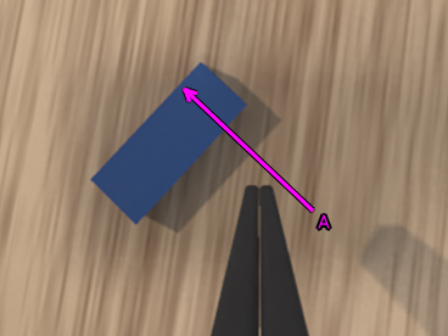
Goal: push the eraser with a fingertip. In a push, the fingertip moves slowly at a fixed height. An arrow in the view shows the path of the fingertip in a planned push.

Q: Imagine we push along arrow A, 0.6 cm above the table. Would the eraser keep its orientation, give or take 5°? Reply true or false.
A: false
